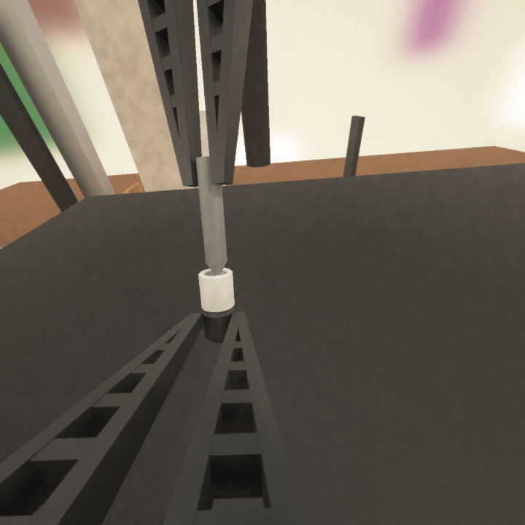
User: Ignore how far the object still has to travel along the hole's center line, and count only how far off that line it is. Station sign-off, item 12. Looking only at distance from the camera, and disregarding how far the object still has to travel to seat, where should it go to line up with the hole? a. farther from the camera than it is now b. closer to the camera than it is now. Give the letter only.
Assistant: a
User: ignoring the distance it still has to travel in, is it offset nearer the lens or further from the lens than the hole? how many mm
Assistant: nearer the lens, 2.4 mm
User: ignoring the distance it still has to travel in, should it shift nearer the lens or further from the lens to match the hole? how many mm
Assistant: further from the lens, 2.4 mm
